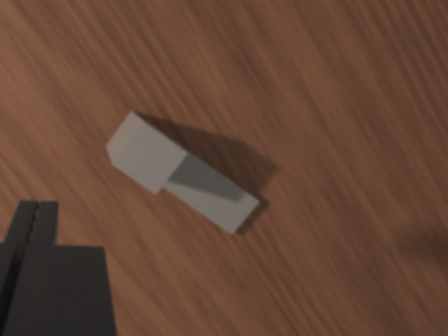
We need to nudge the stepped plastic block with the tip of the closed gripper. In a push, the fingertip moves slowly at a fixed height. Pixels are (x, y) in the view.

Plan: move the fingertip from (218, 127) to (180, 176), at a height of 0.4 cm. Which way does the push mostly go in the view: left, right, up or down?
down

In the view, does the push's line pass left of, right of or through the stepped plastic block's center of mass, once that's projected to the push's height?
Right of it

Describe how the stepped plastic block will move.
It slides, and turns clockwise by about 30° (seen from above).
